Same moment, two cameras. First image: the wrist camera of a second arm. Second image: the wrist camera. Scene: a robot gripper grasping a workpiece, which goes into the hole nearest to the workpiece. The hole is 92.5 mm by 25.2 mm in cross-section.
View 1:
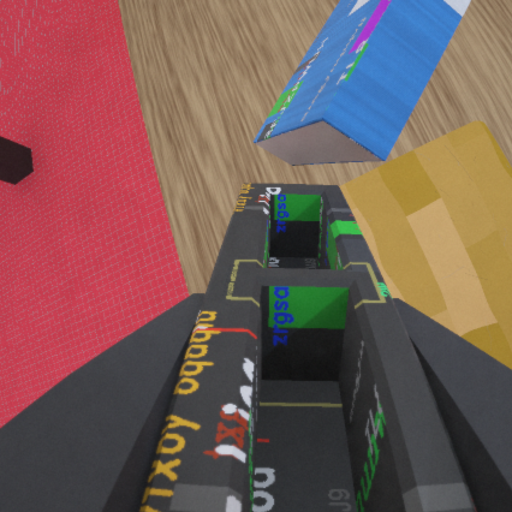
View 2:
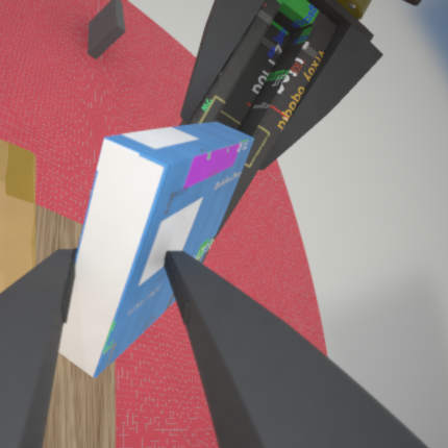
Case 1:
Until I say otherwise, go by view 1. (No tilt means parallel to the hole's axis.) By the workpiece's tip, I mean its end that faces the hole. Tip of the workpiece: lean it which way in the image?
Right
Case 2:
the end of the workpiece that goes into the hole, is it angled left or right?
left
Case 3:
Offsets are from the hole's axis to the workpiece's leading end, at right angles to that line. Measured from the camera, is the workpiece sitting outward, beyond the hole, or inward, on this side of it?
Inward
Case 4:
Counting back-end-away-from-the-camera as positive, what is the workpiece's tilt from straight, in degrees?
22 degrees
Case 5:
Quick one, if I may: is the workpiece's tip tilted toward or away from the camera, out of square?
Toward
